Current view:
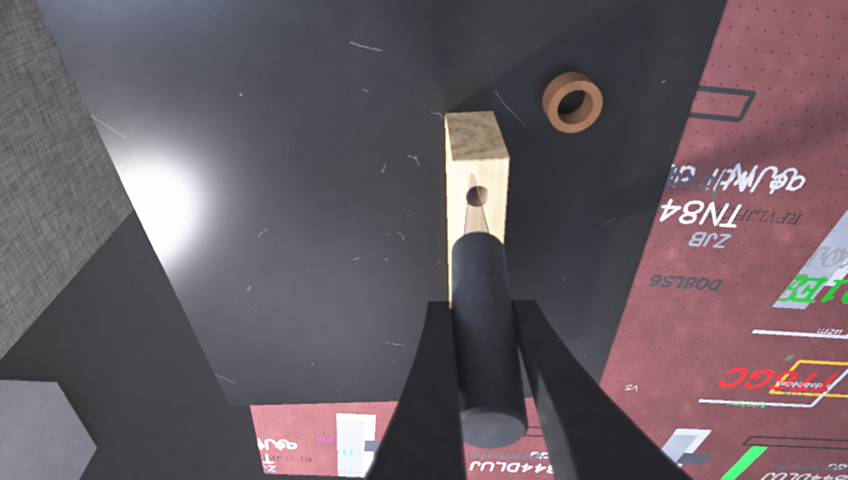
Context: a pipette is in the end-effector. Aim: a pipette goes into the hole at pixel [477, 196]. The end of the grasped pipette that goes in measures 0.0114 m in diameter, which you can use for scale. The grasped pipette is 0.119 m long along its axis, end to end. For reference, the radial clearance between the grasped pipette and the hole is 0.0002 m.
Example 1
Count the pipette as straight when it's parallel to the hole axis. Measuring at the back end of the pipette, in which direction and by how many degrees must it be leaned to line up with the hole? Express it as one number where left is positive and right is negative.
-3.9°
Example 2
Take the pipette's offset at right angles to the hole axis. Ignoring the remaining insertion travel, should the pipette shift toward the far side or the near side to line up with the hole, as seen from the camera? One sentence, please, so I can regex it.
It should shift toward the far side.
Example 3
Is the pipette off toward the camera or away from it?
toward
